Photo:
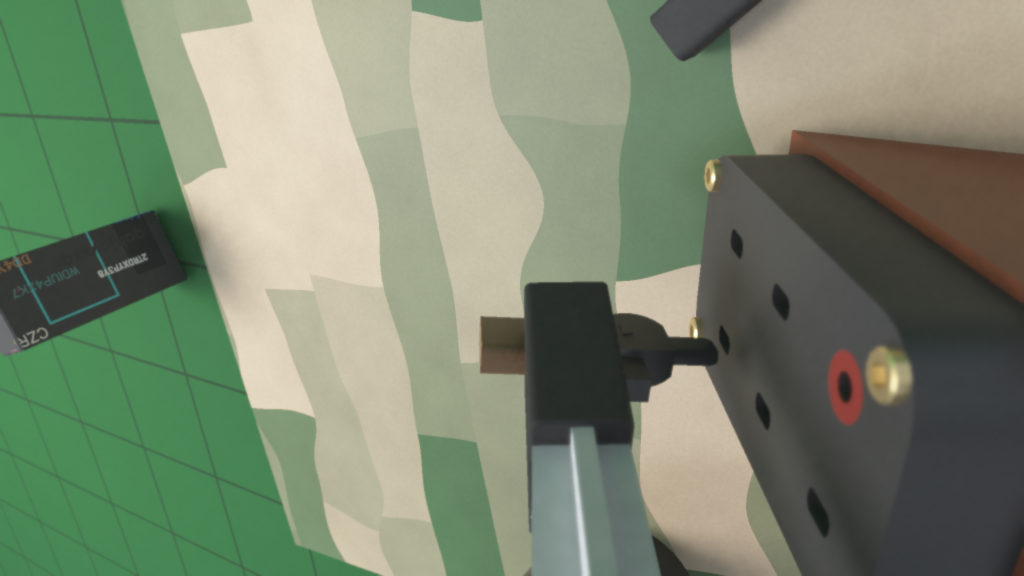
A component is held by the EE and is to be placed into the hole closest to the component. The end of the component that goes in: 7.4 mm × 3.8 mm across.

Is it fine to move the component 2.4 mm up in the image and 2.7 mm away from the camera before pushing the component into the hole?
Not yet. Tilt the component's rear end 3 degrees down in the image and 5 degrees away from the camera, pivoting on its leading end. Then make that move, and guide it straight in.

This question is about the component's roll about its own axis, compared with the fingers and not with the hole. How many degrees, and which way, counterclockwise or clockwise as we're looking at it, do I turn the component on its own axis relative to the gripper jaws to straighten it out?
12 degrees clockwise

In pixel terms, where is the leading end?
(713, 352)

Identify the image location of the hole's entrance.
(724, 339)

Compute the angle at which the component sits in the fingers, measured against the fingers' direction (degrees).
88

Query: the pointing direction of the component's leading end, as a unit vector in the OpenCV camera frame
[1.00, 0.04, 0.08]

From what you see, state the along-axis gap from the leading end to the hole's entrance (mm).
3.0

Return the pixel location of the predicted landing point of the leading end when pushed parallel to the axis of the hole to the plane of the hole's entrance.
(728, 351)
